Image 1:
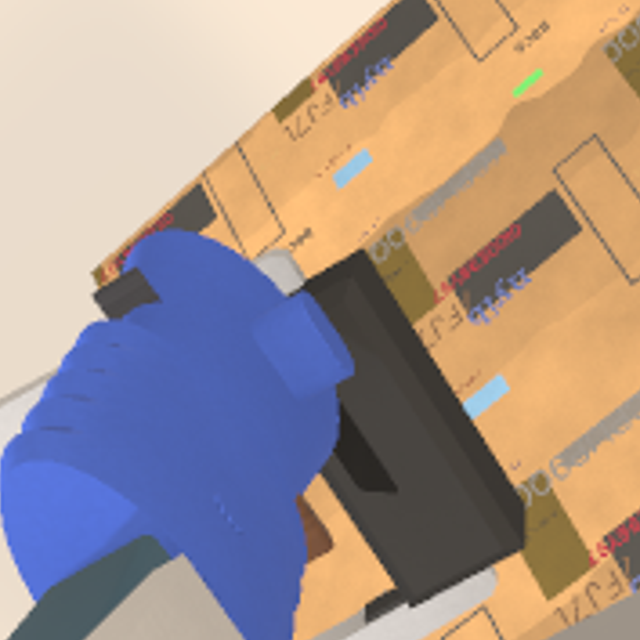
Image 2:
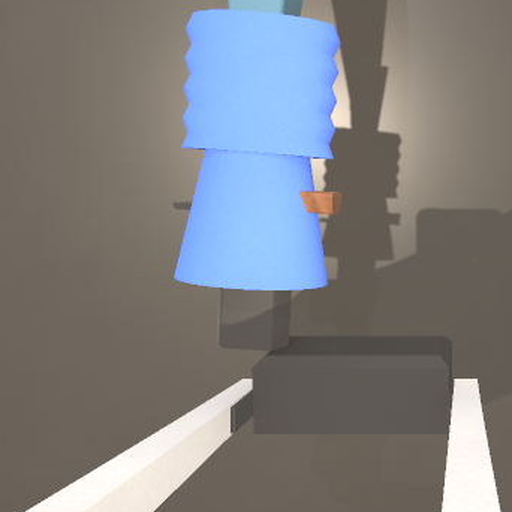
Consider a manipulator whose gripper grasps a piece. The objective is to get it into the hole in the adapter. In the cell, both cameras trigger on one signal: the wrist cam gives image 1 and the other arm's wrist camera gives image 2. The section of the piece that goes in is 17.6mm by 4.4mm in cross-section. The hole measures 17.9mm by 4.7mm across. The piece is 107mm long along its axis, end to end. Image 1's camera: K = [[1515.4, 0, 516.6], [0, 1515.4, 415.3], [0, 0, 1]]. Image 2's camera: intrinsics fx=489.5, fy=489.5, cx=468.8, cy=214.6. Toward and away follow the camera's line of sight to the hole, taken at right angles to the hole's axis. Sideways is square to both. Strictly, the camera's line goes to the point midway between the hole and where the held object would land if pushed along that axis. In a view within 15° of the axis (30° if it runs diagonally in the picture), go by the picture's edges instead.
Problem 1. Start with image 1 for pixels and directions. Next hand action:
Tilt the piece's rear end 4° to the left, pivoting on its tip. Move the piece 19.2 mm to the right and 11.7 mm away from the viewer. Then push it straight in.
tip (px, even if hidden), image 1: [248, 314]
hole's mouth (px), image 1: [350, 446]
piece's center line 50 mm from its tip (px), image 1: [187, 479]
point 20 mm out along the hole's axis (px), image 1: [332, 503]
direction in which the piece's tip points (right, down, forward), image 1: [-0.04, -0.39, 0.92]
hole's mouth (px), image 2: [344, 349]
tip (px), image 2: [249, 346]
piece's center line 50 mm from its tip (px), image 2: [259, 137]
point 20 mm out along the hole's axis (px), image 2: [342, 267]
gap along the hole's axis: 1.0 mm
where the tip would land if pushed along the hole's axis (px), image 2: [249, 350]
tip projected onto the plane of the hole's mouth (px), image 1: [249, 311]
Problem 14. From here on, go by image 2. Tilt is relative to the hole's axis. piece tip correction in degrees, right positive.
4
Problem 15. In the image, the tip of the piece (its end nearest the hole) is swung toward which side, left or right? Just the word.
left
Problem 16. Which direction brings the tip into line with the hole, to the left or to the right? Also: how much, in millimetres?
right, 21.5 mm
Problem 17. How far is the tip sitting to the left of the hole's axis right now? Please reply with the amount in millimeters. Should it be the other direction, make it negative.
21.5
